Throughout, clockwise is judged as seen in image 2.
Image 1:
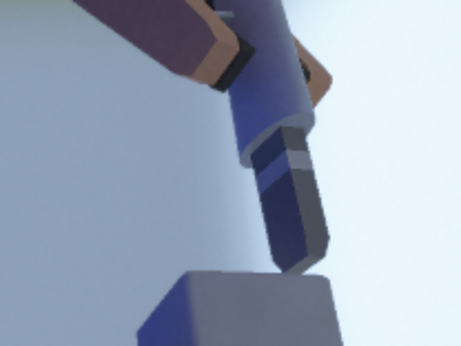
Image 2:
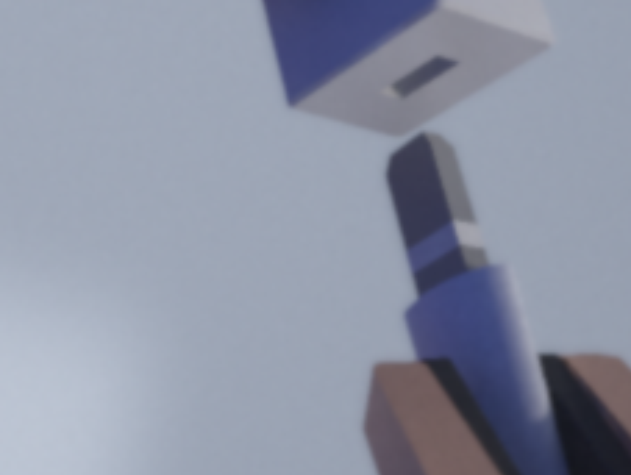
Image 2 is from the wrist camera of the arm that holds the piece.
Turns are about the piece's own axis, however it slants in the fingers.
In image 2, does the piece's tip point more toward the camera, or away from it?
away
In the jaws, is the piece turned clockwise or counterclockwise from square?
clockwise
